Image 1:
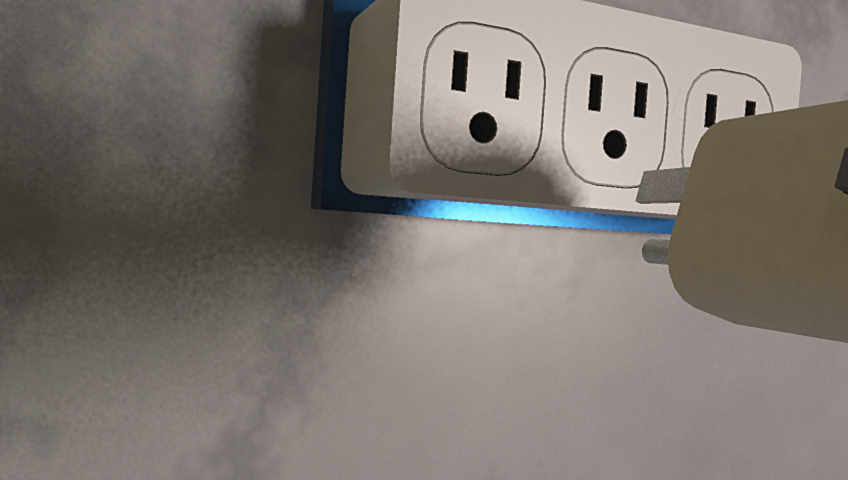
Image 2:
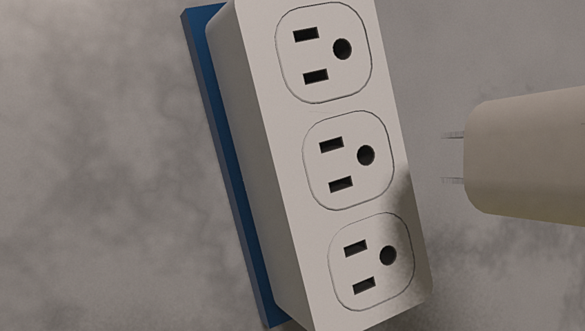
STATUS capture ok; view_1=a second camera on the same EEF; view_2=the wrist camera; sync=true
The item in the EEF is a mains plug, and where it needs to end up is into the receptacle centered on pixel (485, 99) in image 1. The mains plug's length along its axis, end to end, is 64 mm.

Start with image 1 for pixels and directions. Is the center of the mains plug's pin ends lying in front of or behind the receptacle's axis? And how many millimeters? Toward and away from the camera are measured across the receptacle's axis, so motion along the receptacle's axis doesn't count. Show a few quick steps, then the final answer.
Image 1: leading end at [657, 223], receptacle at [485, 99]
Image 2: leading end at [462, 158], receptacle at [373, 261]
Let g be the gap along the axis, d the offset away from image 1's camera, and s the offset downward in image 1
s ≈ 28.3 mm
In image 1 it looks 26.5 mm out along the axis: 0.47 g + 0.86 d - 0.17 s = 26.5
In image 2 it looks 13.5 mm out along the axis: 0.57 g - 0.61 d + 0.54 s = 13.5
Solving: g = 22.6 mm, d = 24.1 mm
Final answer: behind, 24.1 mm
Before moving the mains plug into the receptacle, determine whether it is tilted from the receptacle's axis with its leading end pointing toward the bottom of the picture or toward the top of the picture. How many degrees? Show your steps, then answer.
Leading end at [657, 223]
30 mm back along its center line: [792, 224]
If it were straight, that would be at [786, 228]
The difference has a component of 3.8 px toward the top of the picture
At about 6.25 px/mm, that's 3.8 / 6.25 = 0.6 mm
Its rear end leans asin(0.6 / 30) = 1° that way, so its leading end points toward the bottom of the picture
Final answer: down, 1°
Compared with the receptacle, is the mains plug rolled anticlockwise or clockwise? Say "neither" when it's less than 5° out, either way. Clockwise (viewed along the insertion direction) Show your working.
Across its leading end, its midline runs from [646, 262] to [668, 184]
Matched to the receptacle, that would run from [654, 264] to [659, 181]
So it's rolled about 16° clockwise
Final answer: clockwise
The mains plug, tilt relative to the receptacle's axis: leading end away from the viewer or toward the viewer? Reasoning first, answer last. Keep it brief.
If it were straight, the mains plug would be seen about 41° from end-on
It's seen about 43° from end-on
Its rear end leans 43 - 41 = 2° away from the viewer, so its leading end points toward the viewer
Final answer: toward
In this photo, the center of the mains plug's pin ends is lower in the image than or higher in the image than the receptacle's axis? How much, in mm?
lower, 28.3 mm
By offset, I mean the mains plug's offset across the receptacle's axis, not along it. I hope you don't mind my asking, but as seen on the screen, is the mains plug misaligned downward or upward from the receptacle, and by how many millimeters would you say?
Downward, 28.3 mm
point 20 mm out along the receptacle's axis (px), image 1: [534, 85]
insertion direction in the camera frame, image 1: [-0.38, -0.05, 0.93]
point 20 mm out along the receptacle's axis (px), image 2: [411, 276]
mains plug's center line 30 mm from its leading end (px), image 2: [550, 157]
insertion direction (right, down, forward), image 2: [-0.39, -0.03, 0.92]
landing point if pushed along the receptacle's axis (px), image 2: [413, 156]
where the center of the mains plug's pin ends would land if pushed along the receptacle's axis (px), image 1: [589, 220]
